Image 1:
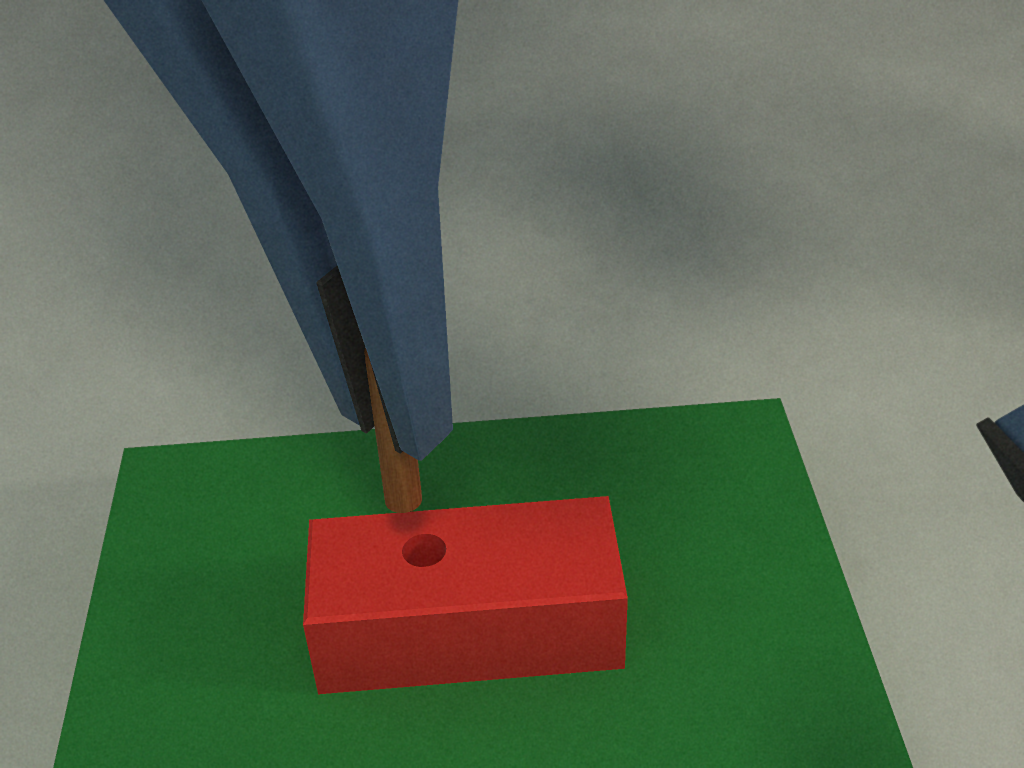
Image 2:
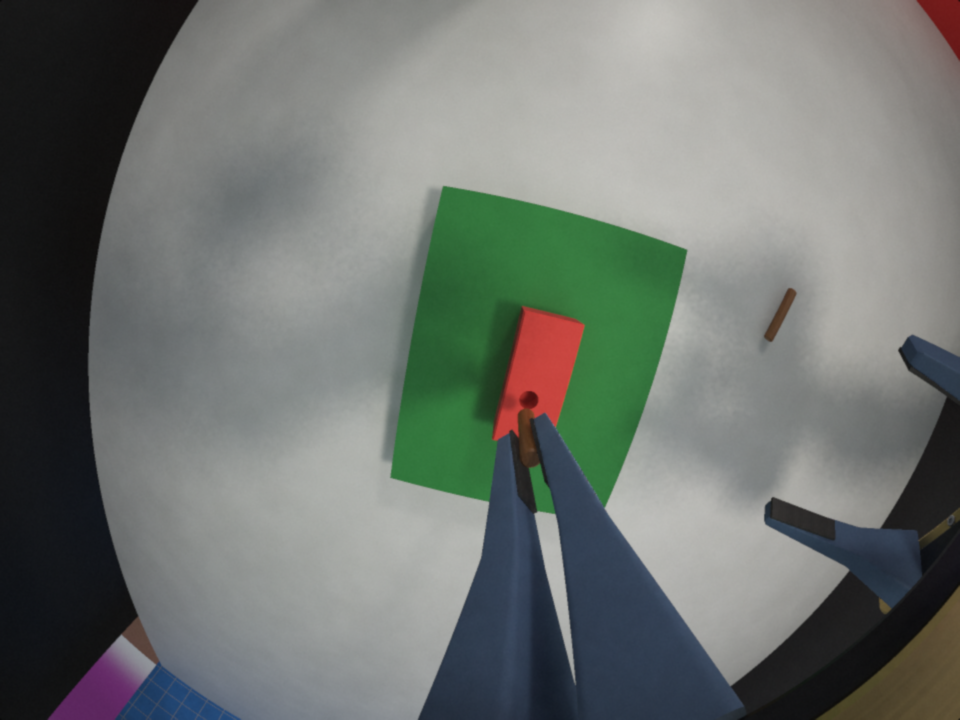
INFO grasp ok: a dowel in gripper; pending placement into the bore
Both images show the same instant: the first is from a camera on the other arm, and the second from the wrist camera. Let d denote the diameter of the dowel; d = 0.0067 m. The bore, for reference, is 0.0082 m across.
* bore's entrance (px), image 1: [424, 550]
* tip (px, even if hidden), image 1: [403, 502]
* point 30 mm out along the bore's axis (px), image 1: [410, 430]
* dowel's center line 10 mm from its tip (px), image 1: [398, 462]
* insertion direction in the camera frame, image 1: [0.03, 0.76, 0.65]
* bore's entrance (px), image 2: [528, 400]
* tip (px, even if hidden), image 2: [525, 415]
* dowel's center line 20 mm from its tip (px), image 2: [528, 437]
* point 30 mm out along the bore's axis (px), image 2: [533, 428]
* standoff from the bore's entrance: 11.8 mm
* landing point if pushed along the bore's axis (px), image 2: [524, 405]
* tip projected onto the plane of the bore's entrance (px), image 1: [409, 546]
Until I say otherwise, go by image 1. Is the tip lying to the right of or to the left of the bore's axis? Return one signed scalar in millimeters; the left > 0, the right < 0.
2.6
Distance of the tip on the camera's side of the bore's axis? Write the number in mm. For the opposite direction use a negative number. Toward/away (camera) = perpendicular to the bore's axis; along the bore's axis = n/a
-1.3
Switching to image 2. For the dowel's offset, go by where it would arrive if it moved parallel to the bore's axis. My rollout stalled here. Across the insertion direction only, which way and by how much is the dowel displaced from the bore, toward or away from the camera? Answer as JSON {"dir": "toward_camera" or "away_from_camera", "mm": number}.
{"dir": "away_from_camera", "mm": 2.1}
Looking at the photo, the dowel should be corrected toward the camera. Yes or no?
Yes
